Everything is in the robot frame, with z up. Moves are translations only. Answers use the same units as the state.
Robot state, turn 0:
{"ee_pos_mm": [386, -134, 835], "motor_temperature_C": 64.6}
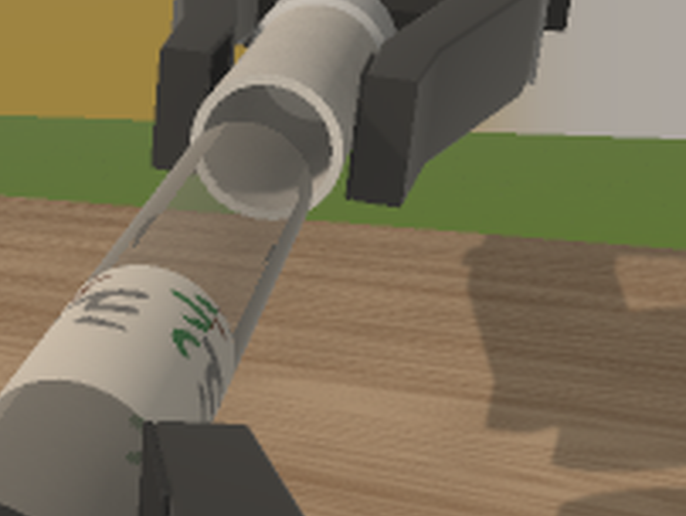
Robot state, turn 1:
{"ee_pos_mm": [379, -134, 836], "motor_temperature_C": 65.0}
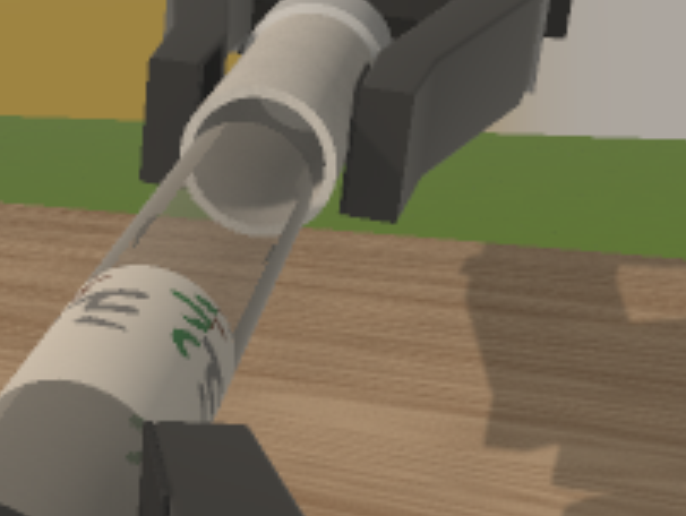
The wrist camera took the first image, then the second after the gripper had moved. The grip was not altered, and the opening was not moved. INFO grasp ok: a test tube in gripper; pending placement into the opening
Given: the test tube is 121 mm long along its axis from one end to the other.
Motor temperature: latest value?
65.0 C

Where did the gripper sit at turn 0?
[386, -134, 835]
